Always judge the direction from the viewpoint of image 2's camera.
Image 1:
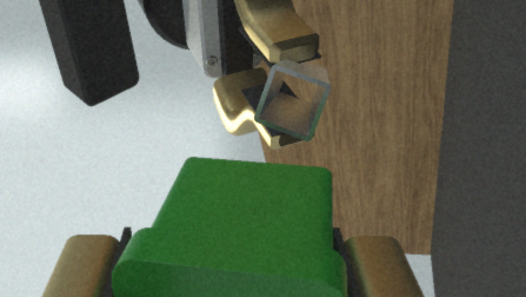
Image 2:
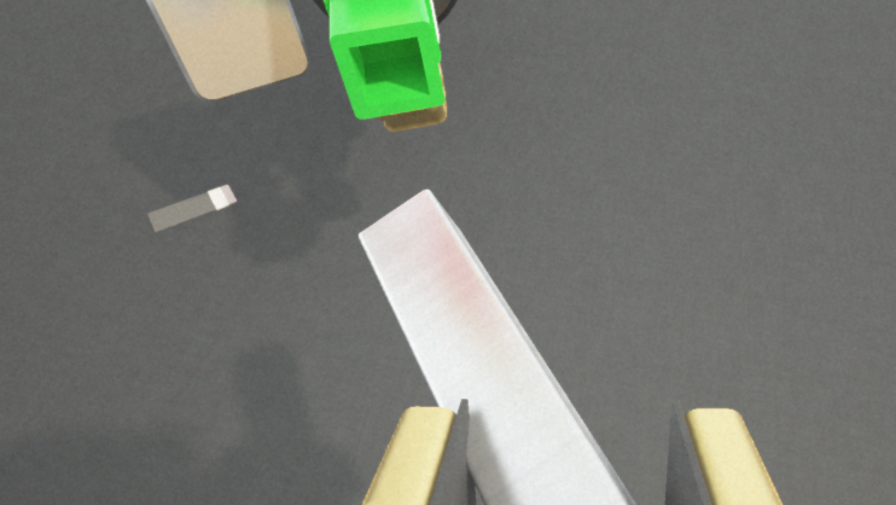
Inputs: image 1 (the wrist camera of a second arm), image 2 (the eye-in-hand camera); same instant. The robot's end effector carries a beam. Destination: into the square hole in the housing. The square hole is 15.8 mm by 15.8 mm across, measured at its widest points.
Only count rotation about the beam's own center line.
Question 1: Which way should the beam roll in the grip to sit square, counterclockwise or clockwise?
Clockwise
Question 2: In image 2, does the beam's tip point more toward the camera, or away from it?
Away
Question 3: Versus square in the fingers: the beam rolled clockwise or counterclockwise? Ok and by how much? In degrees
17° counterclockwise
